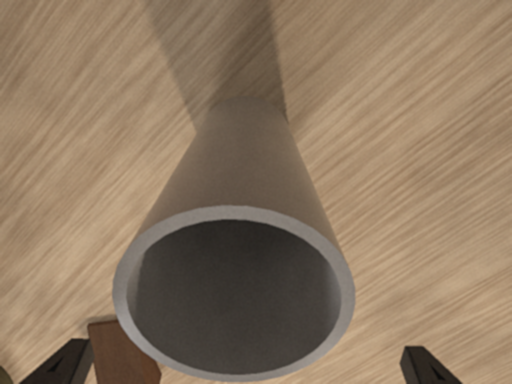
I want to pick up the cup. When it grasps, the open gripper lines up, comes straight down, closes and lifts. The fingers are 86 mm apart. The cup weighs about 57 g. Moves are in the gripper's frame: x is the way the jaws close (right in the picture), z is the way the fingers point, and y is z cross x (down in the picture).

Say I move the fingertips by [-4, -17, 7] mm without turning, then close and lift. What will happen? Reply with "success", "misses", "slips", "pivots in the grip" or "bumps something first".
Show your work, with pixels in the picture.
Open fingertips: [73, 283] and [391, 290]
Their height above the table: 100 mm
Way in: clear.
The fingers overlap it by 8 mm from their tips.
Width at the pads: 60 mm
Once gripped, the pads press on it head-on.
Weight: about 57 g
Center of mass: [241, 196], 3 mm horizontally from the middle of where it's gripped
The pads can hold that.
Answer: success

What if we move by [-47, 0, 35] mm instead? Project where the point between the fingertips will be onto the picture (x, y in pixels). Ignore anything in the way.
[116, 264]

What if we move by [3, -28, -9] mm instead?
[261, 301]
